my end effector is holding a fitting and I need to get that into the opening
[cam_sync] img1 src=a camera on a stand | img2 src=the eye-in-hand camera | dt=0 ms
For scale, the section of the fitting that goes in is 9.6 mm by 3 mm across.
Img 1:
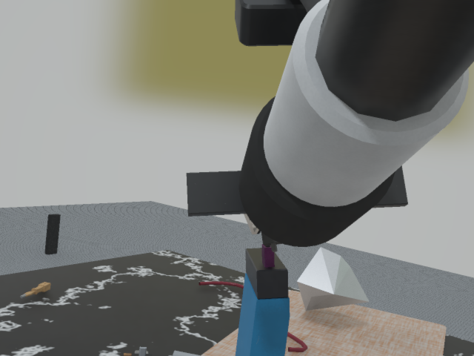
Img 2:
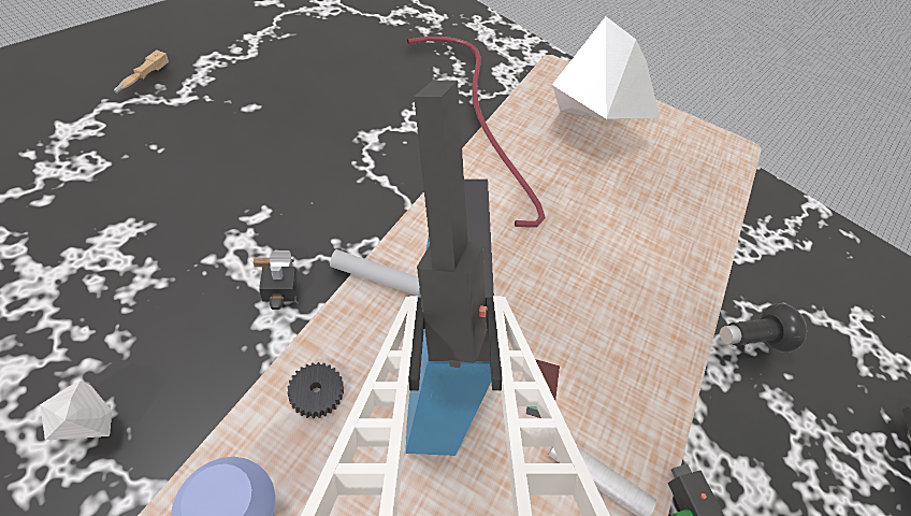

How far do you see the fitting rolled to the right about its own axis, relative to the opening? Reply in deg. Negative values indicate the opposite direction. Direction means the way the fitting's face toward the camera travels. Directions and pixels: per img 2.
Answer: -15
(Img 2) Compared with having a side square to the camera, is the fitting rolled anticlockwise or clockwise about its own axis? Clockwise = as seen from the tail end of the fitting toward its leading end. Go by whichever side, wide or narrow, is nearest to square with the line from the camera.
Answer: Clockwise
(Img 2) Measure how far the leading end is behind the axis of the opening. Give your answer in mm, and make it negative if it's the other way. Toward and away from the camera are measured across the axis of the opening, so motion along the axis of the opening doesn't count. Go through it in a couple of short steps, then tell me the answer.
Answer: Img 2: leading end at (459, 356), opening at (459, 269)
Img 1: leading end at (274, 251), opening at (267, 245)
Let g be the gap along the axis, d the offset away from img 2's camera, and s the offset to the right in img 2
s ≈ 0.3 mm
In img 2 it looks -24.9 mm out along the axis: 0.59 g + 0.81 d = -24.9
In img 1 it looks -4.1 mm out along the axis: 0.98 g + 0.22 d + 0.03 s = -4.1
Solving: g = 3.2 mm, d = -33.1 mm
So: -33.1
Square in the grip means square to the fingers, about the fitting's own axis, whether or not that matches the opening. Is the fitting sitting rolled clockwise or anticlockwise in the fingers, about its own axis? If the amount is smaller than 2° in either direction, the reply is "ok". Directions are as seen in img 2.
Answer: Clockwise
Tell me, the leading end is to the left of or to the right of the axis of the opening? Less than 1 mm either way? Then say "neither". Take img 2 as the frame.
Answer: neither
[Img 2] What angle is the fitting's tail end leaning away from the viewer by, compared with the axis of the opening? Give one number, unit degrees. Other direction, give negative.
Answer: 20
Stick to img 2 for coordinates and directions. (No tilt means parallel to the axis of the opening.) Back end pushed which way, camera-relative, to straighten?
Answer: Toward the camera.
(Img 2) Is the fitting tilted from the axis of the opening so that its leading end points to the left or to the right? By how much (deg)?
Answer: 4° right
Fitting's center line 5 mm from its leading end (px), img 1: (273, 244)
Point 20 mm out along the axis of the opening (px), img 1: (267, 219)
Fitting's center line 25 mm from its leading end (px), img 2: (453, 285)
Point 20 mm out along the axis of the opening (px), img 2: (459, 230)
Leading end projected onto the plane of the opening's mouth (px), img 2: (459, 361)
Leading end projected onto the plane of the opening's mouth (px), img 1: (274, 255)
